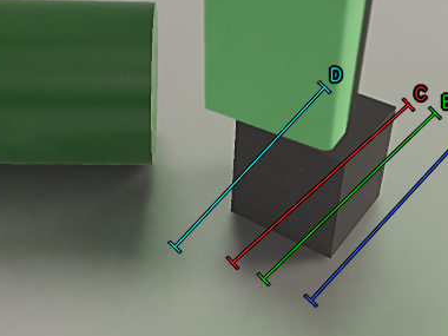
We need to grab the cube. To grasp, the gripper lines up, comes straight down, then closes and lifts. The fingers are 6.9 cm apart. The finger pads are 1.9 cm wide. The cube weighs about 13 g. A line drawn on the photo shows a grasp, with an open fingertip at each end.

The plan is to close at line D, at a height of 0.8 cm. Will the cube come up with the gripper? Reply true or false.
true
